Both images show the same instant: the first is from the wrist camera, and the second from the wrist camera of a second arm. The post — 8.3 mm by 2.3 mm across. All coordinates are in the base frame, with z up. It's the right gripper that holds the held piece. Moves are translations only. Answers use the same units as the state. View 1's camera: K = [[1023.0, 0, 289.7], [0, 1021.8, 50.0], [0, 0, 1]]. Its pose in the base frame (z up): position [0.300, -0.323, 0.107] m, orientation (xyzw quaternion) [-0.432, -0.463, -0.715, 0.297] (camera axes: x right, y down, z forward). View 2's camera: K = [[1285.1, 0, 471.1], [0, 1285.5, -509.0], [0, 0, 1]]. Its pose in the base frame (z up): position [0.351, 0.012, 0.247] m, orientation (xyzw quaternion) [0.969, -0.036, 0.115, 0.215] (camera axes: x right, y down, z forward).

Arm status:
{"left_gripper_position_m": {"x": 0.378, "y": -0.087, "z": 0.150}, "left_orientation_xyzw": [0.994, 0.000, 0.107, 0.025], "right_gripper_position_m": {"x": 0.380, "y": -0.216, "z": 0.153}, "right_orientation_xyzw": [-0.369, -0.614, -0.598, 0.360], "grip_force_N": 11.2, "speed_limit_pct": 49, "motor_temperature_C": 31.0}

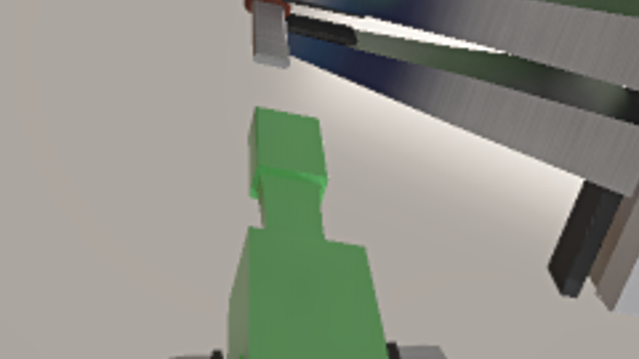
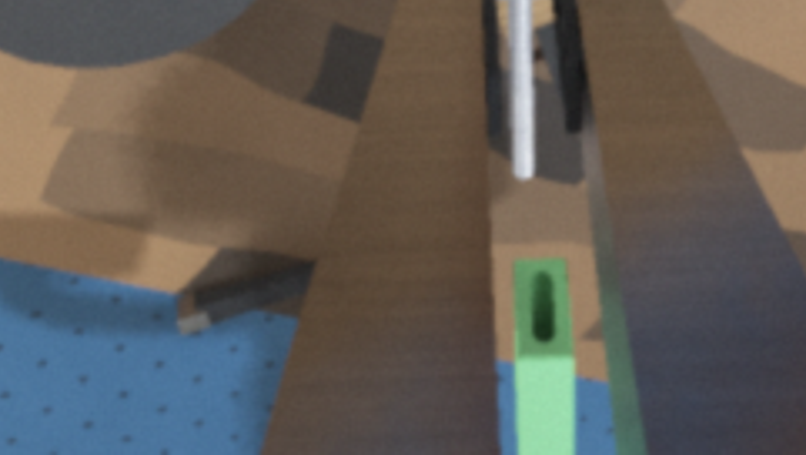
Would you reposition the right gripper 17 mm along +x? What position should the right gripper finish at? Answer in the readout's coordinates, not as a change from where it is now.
{"x": 0.397, "y": -0.216, "z": 0.153}

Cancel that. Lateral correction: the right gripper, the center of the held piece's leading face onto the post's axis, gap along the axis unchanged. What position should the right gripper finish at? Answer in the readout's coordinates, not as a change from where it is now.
{"x": 0.378, "y": -0.216, "z": 0.150}
